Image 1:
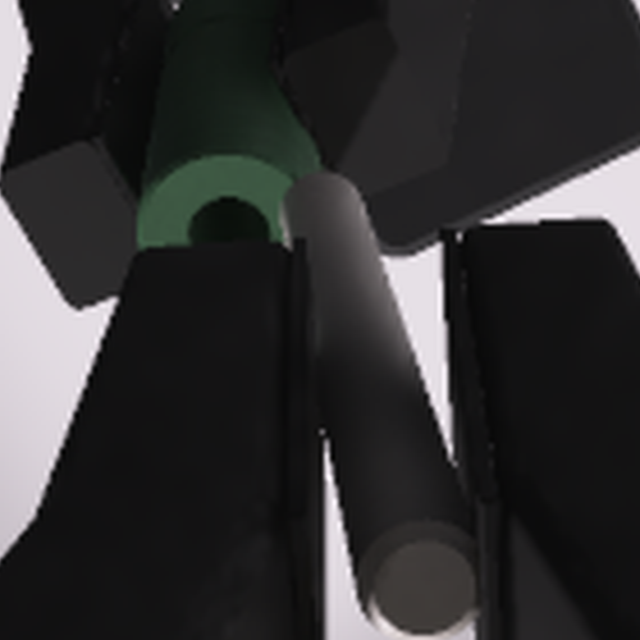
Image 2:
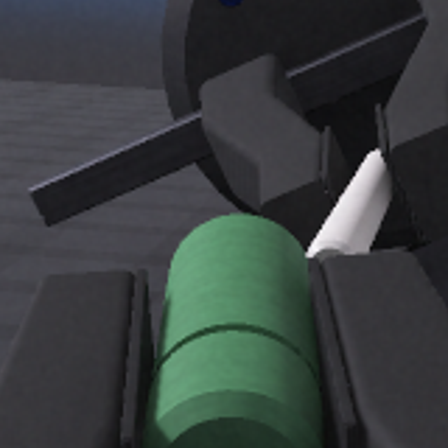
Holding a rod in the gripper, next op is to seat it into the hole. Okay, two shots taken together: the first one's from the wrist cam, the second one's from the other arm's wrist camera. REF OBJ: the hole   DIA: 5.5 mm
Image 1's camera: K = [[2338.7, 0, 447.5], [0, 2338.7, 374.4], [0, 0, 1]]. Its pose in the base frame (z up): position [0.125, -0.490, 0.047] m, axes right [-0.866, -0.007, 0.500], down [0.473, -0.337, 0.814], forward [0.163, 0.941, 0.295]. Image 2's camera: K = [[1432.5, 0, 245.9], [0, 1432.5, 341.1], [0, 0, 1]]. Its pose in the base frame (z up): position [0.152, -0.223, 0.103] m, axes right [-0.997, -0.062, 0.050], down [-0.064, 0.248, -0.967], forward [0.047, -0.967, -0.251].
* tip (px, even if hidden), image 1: (321, 210)
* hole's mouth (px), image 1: (229, 234)
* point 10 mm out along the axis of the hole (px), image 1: (223, 306)
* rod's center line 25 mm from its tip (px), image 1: (353, 327)
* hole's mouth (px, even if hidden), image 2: (240, 280)
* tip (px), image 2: (329, 268)
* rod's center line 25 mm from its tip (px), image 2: (357, 217)
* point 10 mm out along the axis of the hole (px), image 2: (242, 239)
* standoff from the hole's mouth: 0.0077 m
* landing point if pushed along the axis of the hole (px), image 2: (333, 301)
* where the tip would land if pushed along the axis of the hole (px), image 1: (321, 157)
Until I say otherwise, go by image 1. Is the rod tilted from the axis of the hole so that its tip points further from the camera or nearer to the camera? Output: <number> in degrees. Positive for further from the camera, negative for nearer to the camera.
12
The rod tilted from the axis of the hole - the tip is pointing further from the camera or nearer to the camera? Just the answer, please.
further
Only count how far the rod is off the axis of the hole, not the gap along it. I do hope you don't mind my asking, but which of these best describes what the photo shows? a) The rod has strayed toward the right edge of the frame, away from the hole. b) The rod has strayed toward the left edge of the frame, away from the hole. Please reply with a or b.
a
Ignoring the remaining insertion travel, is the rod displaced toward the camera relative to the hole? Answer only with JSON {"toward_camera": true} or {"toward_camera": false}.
{"toward_camera": true}
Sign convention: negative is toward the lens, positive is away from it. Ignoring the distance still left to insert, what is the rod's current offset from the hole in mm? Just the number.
-5.9
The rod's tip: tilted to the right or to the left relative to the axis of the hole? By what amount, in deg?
left, 3 deg
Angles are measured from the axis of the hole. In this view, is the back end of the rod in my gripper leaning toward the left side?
No
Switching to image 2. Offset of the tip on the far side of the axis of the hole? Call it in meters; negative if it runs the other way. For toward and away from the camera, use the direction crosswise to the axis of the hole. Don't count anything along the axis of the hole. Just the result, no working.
0.0023
